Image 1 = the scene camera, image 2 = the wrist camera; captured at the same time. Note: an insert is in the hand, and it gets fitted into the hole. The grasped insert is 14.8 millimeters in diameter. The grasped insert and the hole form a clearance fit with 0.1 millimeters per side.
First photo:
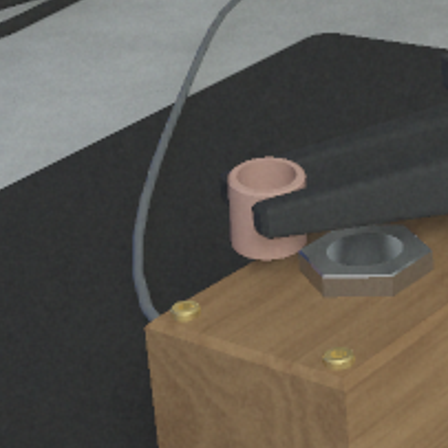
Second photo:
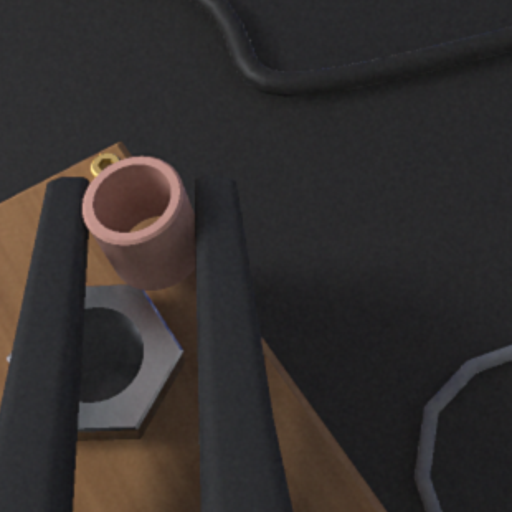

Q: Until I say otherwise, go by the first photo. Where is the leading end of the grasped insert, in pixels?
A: (269, 239)
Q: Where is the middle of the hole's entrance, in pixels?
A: (364, 249)
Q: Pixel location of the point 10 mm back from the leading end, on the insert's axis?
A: (267, 195)
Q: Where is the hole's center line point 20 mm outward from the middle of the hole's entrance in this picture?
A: (358, 154)
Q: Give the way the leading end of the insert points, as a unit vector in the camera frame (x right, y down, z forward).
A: [-0.02, 0.90, 0.43]
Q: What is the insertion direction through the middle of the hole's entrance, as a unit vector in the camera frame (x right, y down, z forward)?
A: [0.04, 0.95, 0.32]
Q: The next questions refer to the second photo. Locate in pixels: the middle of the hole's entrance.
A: (93, 353)
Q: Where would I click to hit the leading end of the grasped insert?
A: (156, 247)
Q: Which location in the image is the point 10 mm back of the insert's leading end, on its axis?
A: (140, 214)
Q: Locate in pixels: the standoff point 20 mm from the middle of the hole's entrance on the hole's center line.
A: (65, 293)
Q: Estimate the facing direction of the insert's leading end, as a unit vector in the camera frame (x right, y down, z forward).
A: [0.23, 0.52, 0.82]
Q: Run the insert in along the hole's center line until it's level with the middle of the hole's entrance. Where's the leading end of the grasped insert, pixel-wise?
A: (158, 254)
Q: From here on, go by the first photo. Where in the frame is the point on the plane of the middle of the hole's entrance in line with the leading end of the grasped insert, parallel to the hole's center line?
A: (270, 249)
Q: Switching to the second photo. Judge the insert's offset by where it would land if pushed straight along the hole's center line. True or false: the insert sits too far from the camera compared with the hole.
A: True
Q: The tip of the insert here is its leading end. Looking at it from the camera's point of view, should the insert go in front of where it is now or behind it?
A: front
